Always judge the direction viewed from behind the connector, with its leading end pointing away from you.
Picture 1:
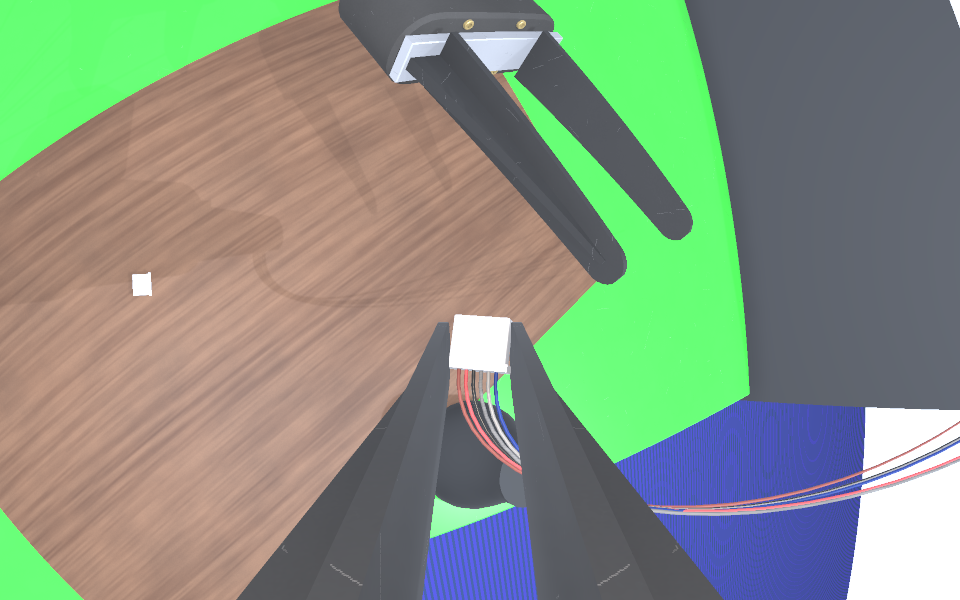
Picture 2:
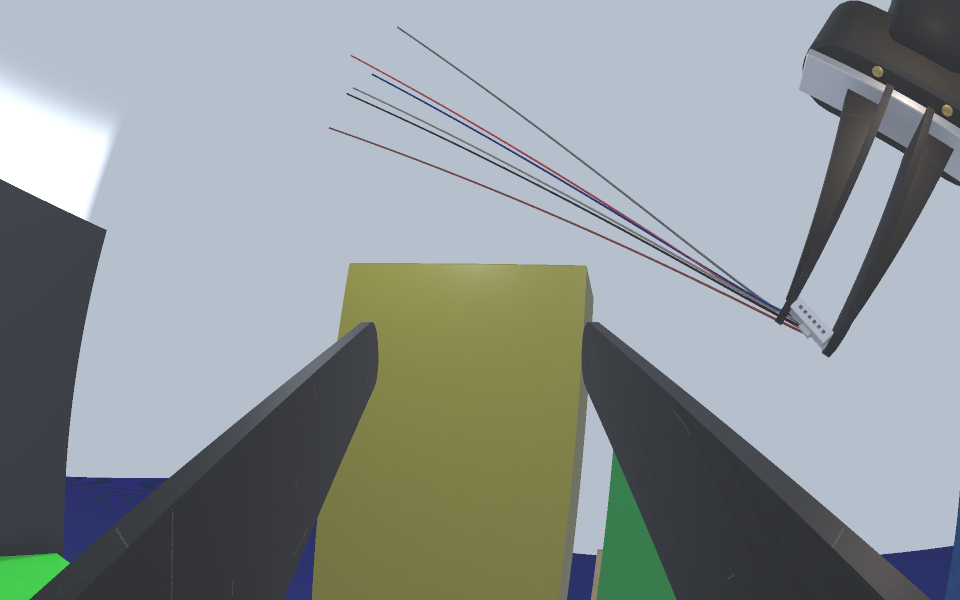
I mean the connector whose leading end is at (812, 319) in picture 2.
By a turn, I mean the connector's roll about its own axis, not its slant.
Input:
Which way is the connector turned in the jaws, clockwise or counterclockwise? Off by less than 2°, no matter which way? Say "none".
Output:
counterclockwise
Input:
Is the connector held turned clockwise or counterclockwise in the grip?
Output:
counterclockwise
